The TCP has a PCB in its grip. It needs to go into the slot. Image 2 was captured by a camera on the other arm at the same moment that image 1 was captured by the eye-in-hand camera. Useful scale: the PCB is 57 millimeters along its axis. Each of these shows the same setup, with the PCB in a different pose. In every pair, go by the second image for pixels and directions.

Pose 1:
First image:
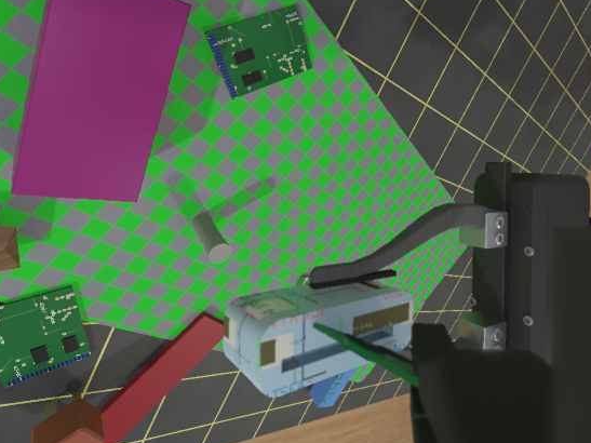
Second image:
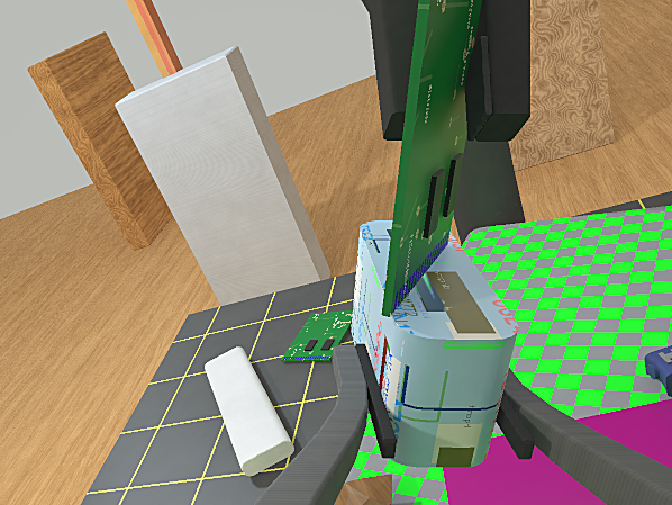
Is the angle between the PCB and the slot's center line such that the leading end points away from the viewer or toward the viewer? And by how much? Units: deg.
0 deg

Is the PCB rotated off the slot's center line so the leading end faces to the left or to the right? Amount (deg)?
0 deg

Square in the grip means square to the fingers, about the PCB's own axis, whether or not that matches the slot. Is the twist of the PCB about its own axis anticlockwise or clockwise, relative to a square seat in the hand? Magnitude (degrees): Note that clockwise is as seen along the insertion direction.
Clockwise, 29 deg
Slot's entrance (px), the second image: [412, 264]

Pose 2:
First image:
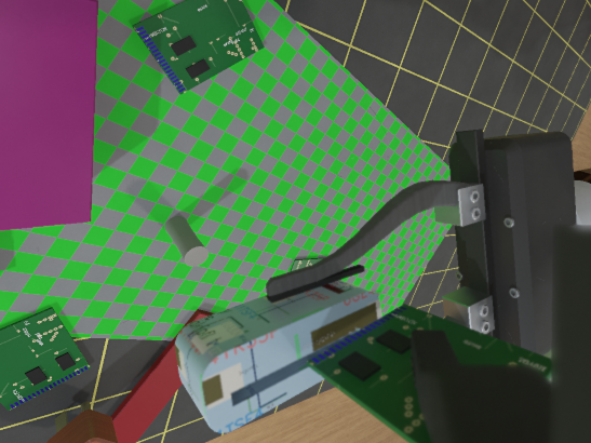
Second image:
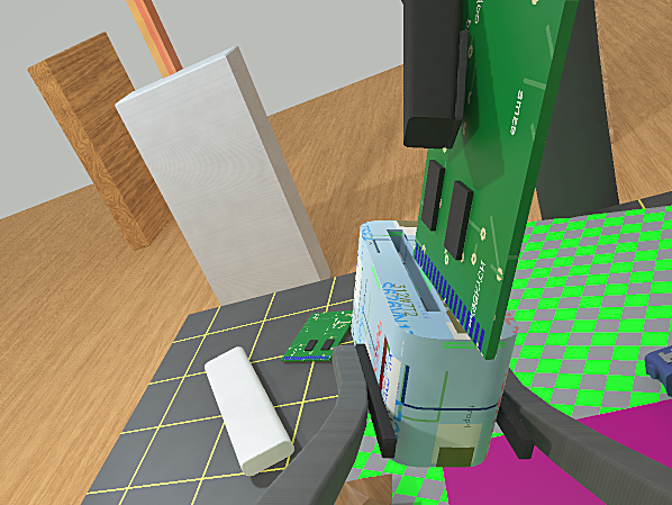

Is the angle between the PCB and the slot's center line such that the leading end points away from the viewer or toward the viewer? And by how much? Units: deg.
0 deg

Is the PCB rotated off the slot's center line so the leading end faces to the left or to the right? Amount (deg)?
0 deg

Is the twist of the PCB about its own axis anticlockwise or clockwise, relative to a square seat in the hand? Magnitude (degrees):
Anticlockwise, 13 deg
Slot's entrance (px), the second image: [412, 264]

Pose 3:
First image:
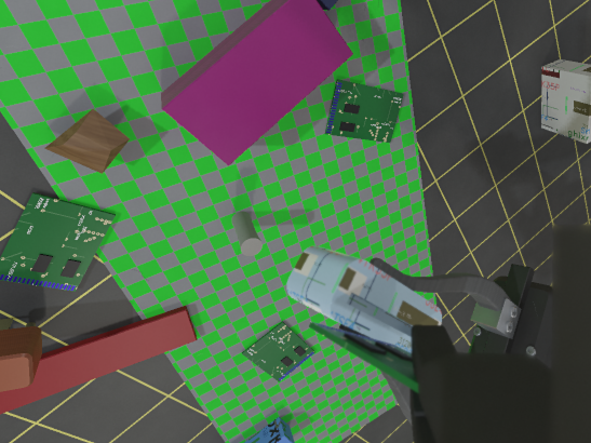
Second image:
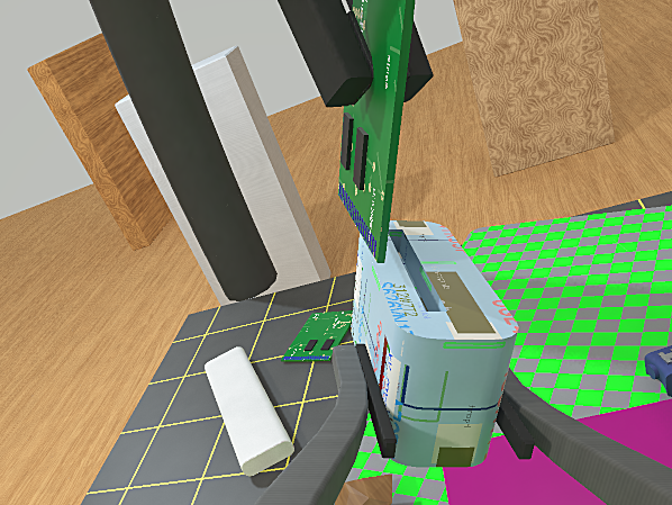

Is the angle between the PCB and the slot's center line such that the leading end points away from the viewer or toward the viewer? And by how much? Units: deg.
Away, 3 deg

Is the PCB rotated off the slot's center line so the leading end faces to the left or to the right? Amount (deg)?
0 deg

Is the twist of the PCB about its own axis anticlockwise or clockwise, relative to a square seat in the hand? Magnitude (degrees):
Clockwise, 26 deg
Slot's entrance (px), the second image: [412, 264]

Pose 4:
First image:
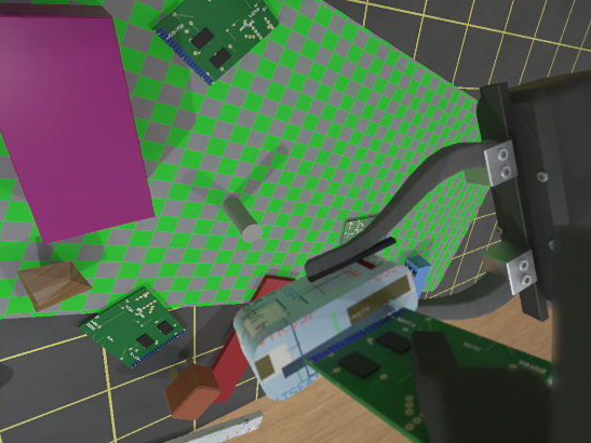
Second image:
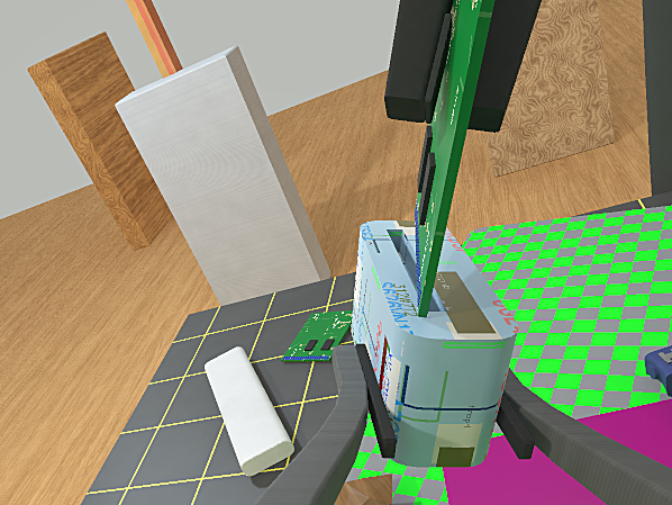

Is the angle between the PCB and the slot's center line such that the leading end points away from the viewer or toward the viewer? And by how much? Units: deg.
Away, 9 deg

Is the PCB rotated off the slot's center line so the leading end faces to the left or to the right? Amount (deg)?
Left, 2 deg

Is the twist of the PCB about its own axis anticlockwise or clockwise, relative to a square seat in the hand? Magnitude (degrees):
Anticlockwise, 11 deg
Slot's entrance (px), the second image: [412, 264]

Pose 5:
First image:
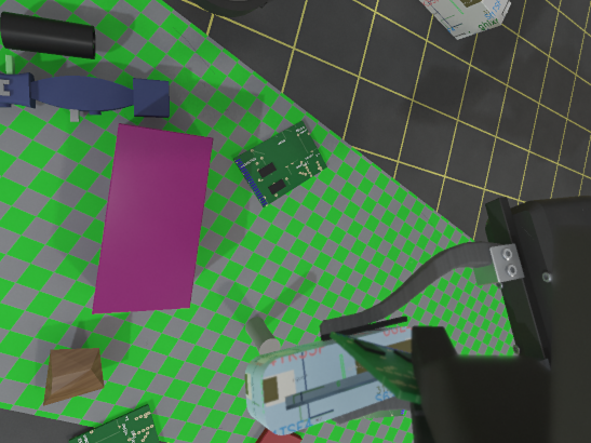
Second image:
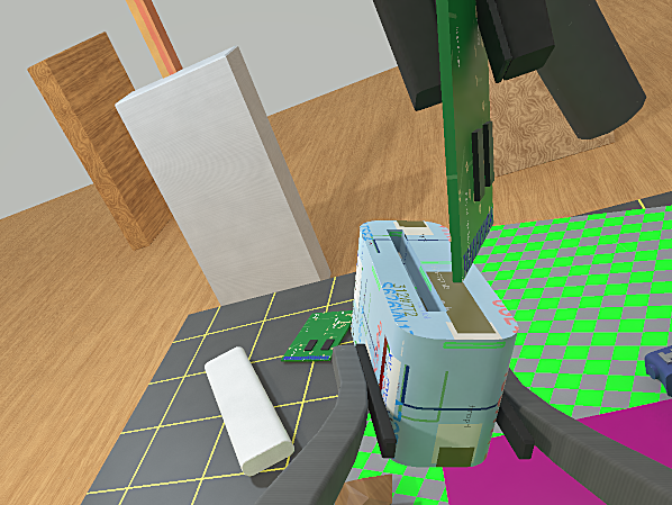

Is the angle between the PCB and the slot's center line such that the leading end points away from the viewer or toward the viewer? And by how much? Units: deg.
Toward, 6 deg

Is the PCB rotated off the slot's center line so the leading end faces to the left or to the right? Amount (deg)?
Right, 12 deg

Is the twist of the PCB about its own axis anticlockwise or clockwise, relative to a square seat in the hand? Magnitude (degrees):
Clockwise, 21 deg
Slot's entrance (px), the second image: [412, 264]

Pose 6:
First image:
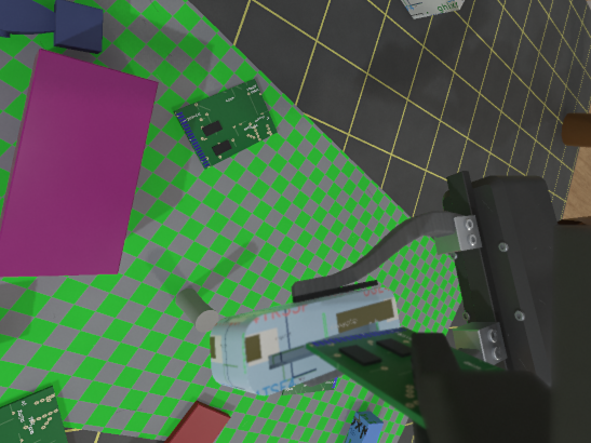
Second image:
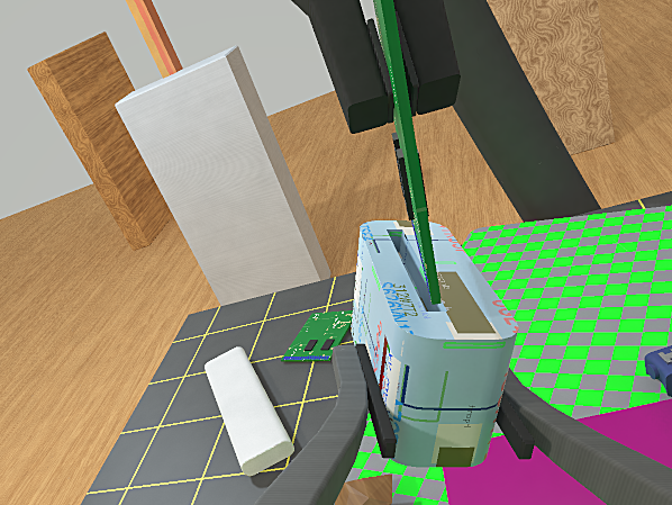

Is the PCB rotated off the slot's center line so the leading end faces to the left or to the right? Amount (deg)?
Right, 16 deg

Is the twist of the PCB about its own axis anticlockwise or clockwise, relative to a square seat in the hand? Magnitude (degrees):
Clockwise, 7 deg
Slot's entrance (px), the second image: [412, 264]
